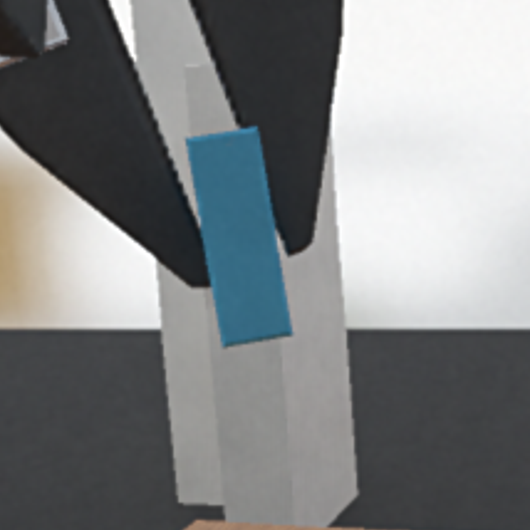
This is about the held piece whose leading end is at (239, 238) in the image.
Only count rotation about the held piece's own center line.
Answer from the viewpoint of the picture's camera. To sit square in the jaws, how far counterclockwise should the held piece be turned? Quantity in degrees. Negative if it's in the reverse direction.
11
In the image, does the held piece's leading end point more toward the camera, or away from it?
toward
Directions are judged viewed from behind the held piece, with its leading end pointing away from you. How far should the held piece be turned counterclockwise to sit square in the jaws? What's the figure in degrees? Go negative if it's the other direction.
-11
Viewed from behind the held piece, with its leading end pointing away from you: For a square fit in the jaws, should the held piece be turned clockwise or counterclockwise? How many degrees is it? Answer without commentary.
clockwise, 11 deg
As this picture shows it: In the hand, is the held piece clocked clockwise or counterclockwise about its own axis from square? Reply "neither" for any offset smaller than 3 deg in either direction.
clockwise
